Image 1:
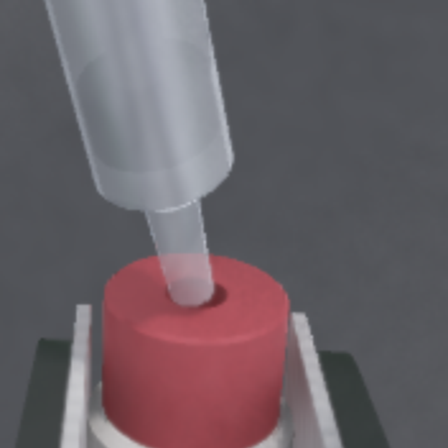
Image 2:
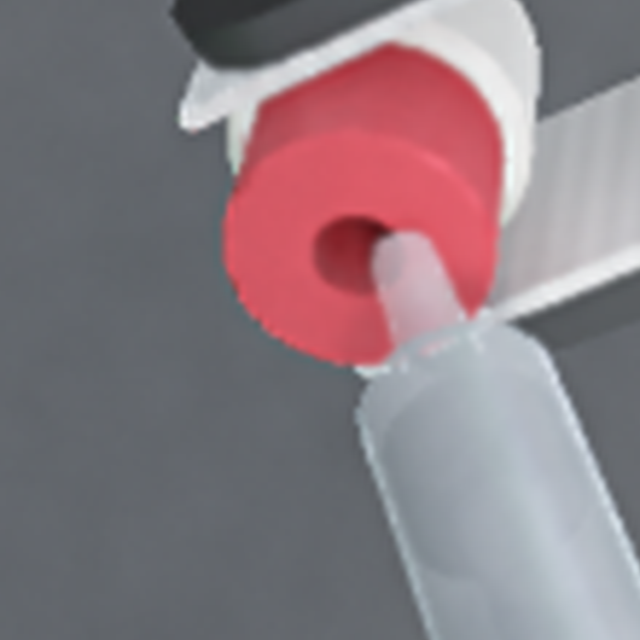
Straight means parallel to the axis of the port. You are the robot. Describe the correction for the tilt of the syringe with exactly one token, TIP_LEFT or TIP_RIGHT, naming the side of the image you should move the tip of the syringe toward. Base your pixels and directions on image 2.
TIP_RIGHT
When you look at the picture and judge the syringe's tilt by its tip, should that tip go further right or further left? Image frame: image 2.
The tip should go further right.
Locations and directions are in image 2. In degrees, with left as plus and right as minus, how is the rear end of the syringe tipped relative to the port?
-18°
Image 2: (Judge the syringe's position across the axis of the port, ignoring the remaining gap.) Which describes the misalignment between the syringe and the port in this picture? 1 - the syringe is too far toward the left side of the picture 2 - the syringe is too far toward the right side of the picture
2
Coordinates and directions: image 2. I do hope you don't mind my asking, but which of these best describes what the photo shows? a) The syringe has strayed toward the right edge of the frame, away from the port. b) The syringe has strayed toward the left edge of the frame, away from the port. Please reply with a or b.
a
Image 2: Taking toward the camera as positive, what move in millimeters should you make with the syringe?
-1.6 mm
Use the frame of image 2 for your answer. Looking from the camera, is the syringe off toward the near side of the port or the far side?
Near side
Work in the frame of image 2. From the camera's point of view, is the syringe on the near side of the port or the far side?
The near side.
